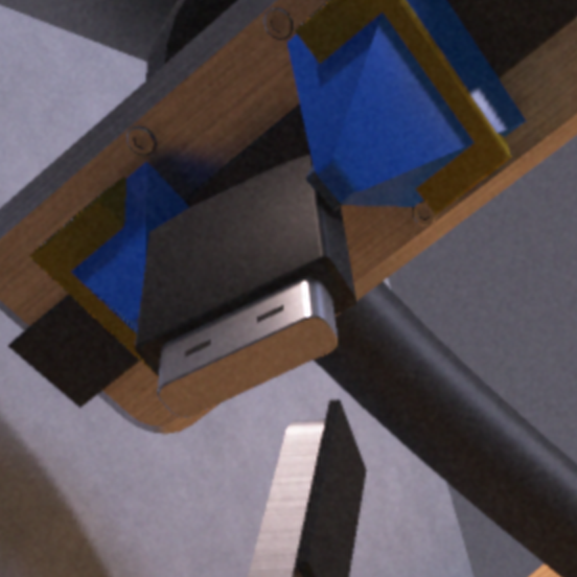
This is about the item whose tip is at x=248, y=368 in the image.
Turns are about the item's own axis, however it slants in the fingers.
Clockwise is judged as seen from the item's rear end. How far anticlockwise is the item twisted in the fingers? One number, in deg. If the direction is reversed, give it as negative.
12
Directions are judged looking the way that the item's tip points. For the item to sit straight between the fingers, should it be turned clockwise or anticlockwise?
Clockwise
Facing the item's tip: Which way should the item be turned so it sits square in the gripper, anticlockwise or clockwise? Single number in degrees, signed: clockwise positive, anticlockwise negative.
-12
